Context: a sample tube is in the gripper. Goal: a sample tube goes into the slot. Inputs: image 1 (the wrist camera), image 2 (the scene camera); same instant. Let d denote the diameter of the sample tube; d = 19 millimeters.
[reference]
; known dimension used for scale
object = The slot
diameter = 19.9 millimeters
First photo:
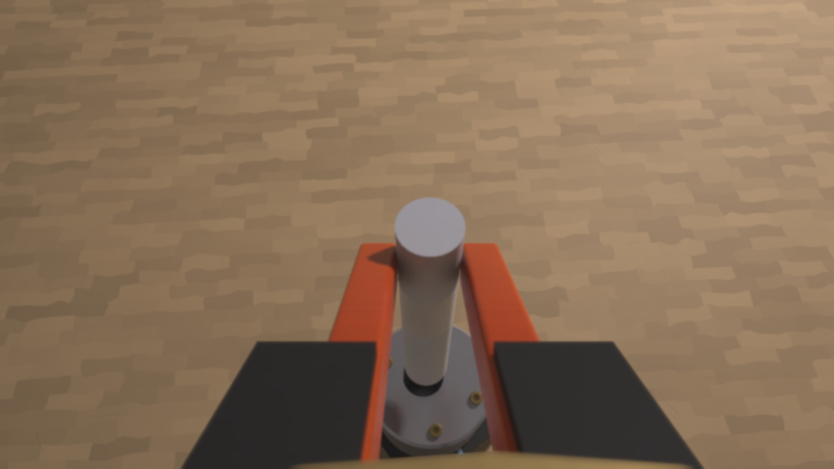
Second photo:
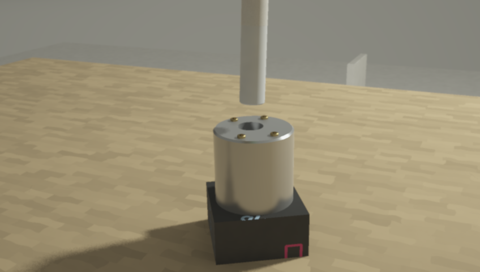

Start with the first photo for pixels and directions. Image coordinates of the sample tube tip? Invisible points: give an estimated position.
[425, 365]
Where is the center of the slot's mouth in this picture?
[423, 375]
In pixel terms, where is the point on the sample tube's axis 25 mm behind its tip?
[426, 345]
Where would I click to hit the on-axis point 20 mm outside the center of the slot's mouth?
[423, 366]
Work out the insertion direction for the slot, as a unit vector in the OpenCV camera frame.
[0.00, 0.45, 0.89]
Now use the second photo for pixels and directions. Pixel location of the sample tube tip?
[251, 102]
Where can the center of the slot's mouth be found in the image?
[250, 126]
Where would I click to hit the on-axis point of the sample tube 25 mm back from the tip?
[252, 69]
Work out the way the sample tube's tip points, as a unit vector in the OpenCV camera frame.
[-0.02, 0.96, 0.26]
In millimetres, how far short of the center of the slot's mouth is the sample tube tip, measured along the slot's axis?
18.2 mm
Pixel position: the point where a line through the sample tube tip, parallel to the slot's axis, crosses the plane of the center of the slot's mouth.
[252, 125]
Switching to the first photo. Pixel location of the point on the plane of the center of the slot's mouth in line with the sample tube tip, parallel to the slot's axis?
[425, 374]
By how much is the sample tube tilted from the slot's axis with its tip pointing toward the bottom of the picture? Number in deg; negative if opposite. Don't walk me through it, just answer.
5
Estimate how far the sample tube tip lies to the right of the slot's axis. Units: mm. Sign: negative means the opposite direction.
1.1
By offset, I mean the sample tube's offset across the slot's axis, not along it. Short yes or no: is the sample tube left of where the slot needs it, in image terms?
No
